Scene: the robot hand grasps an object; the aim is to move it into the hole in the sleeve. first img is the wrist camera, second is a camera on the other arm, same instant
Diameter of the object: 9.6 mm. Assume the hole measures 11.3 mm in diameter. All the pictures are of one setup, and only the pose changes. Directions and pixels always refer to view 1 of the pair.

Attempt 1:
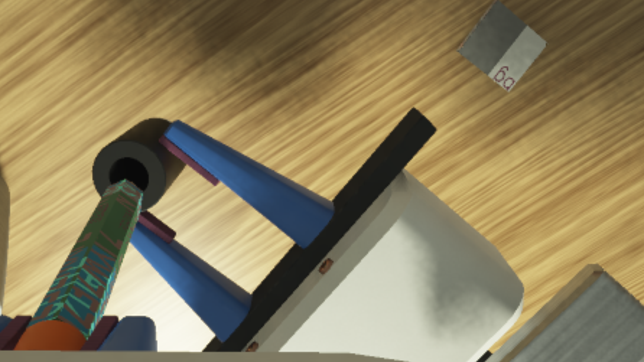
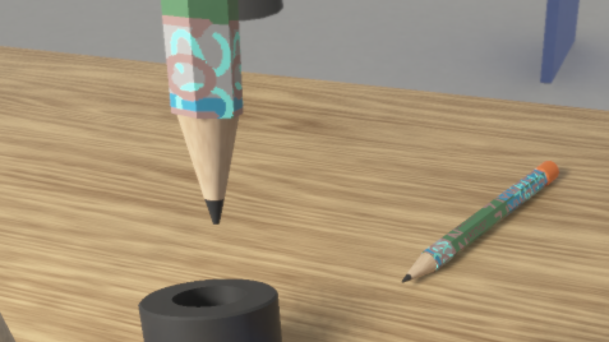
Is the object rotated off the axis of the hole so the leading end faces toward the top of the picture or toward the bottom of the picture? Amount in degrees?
0.2° up
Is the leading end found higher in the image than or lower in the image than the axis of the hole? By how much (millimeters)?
1.0 mm higher
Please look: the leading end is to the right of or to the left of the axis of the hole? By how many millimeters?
3.5 mm right

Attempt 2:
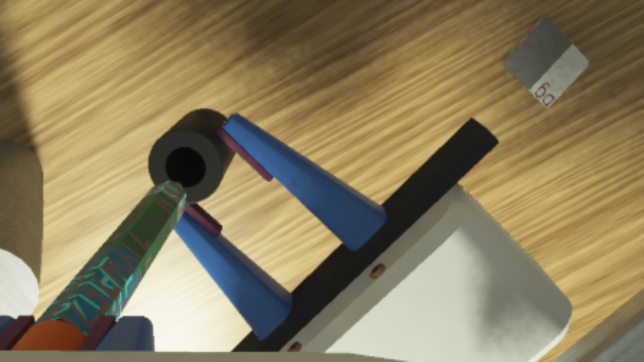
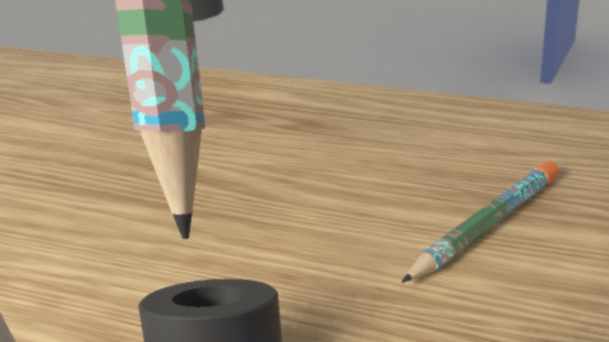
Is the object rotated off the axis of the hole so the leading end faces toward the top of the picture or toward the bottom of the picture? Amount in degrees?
0.0°
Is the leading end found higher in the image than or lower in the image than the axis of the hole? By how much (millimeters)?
2.5 mm lower
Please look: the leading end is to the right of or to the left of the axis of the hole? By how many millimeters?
0.2 mm left
